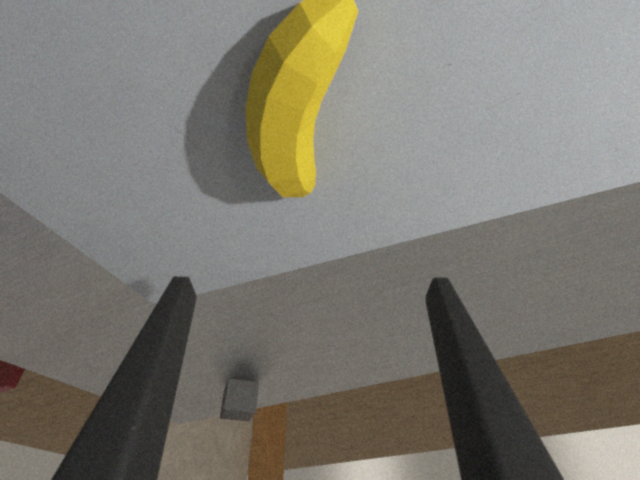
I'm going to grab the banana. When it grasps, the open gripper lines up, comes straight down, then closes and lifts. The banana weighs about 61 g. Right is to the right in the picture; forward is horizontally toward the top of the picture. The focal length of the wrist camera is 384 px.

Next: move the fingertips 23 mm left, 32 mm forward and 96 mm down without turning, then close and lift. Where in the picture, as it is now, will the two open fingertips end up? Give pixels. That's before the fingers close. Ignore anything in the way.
[169, 83] and [356, 86]

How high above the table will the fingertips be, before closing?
5 mm

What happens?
It's held firmly, and lifts cleanly.

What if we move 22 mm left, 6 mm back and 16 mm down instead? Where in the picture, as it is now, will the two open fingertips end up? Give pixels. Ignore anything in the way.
[152, 262] and [366, 264]

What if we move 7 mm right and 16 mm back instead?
[220, 307] and [438, 308]

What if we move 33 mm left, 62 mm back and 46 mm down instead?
[179, 281] and [335, 282]

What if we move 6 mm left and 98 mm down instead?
[219, 137] and [383, 139]
